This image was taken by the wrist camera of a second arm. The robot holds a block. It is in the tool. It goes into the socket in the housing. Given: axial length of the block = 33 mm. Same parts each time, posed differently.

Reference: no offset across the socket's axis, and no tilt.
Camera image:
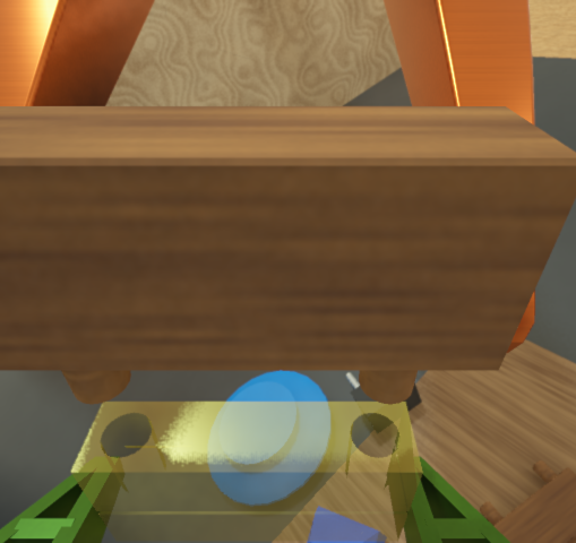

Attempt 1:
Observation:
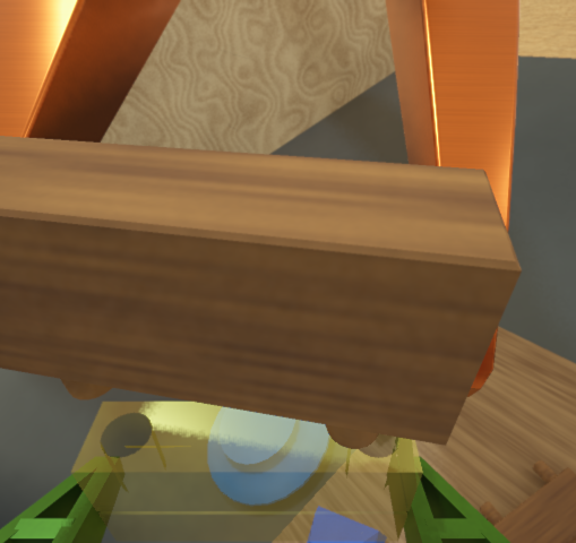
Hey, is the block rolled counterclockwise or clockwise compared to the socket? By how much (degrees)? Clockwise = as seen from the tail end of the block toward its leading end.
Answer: clockwise, 11 degrees
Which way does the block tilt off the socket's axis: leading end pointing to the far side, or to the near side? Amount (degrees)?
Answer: far side, 2 degrees
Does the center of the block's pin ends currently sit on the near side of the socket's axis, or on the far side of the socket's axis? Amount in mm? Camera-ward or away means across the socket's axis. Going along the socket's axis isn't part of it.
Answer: far side, 1 mm
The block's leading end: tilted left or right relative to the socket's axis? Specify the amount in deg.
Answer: right, 1 degree
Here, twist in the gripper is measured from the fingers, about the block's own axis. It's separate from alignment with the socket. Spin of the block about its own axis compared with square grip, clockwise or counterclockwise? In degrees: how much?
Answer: clockwise, 7 degrees
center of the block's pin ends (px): (217, 402)
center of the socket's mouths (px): (250, 434)
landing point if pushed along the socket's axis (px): (223, 433)
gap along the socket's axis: 8 mm
